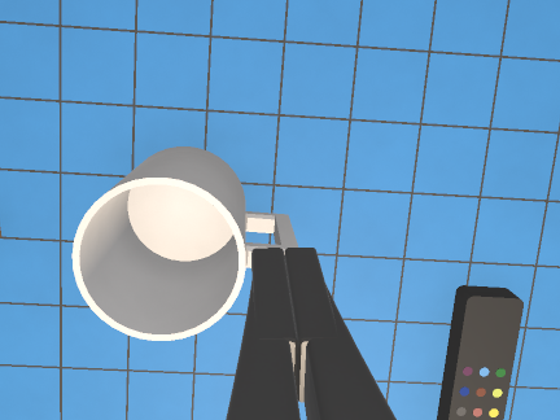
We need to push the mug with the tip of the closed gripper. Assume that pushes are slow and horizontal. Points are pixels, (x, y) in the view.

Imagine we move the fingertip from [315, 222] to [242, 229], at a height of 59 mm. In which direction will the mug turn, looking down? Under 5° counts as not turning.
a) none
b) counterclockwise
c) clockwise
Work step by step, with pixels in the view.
In the view, it goes mostly left.
The center of mass is at [186, 225]. Projected to the push's height, it's at [182, 236].
The push's line passes through the center of mass.
Pushing left, through the center of mass, slides it with almost no turn.
Answer: a
